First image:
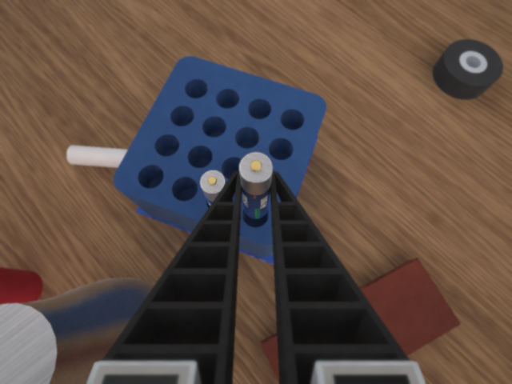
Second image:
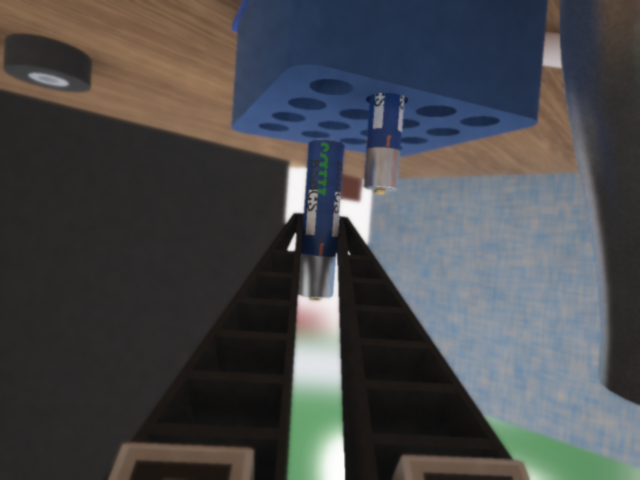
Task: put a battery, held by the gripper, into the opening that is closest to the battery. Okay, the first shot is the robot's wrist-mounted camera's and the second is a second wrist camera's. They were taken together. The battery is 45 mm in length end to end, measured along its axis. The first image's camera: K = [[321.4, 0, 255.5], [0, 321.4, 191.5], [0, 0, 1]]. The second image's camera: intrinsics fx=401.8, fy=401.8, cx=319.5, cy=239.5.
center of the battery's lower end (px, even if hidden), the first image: (256, 207)
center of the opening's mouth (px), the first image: (255, 214)
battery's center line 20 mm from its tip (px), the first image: (256, 192)
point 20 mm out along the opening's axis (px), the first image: (255, 202)
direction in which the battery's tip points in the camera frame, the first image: [0.00, 0.33, 0.94]
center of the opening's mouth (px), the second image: (331, 87)
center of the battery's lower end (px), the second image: (326, 143)
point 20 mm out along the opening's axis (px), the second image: (326, 156)
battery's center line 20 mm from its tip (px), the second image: (321, 213)
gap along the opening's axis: 16 mm
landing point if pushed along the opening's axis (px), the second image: (330, 85)
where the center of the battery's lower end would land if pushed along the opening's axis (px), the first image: (256, 216)
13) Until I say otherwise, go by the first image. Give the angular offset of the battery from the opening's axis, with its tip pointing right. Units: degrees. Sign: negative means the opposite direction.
0
